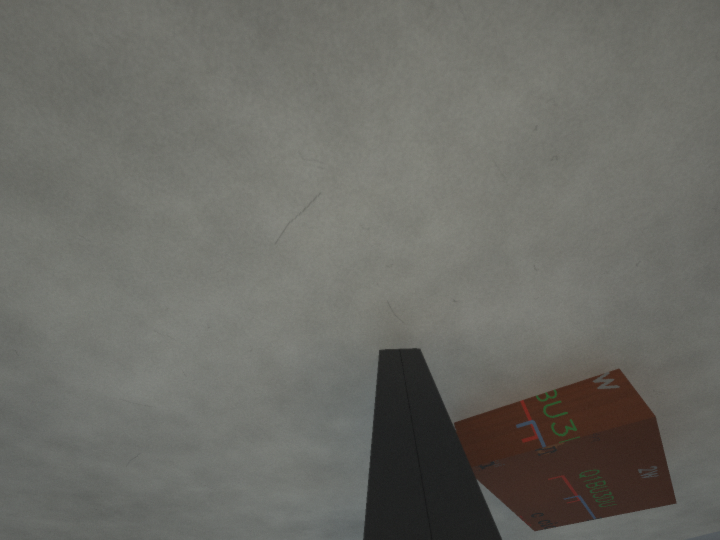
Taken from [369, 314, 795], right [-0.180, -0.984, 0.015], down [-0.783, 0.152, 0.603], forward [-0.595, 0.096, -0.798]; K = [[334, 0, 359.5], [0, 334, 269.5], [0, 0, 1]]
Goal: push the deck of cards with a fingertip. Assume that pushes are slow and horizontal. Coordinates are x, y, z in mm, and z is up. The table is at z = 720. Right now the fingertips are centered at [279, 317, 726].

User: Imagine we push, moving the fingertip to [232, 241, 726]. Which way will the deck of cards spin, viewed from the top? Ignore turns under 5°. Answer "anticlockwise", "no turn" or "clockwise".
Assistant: clockwise

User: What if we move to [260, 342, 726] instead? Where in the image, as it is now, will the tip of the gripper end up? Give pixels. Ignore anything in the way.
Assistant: [336, 401]

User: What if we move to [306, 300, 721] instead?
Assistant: [443, 277]
